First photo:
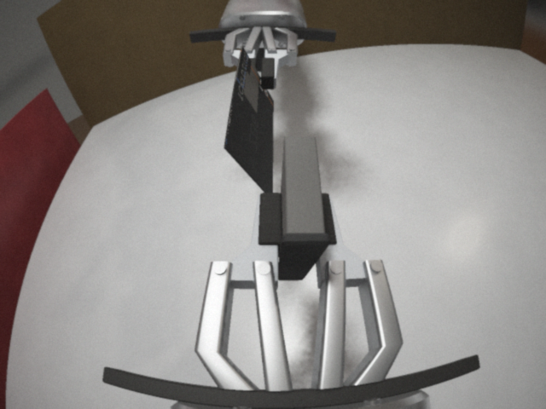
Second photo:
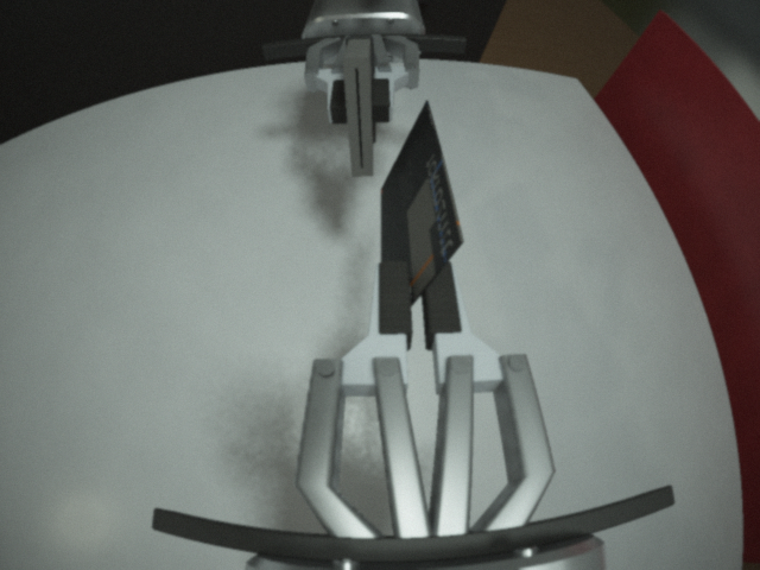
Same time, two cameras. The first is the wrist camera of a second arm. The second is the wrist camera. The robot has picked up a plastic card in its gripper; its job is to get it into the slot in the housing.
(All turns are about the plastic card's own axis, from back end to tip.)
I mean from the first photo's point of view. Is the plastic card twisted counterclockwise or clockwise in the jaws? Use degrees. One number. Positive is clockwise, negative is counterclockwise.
-22
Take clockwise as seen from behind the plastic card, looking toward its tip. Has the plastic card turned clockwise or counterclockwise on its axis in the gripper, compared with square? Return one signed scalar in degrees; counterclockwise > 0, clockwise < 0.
-22
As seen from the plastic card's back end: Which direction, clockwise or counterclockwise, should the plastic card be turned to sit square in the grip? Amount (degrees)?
Counterclockwise, 22°
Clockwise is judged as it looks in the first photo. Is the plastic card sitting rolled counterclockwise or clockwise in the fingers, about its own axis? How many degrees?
Counterclockwise, 22°
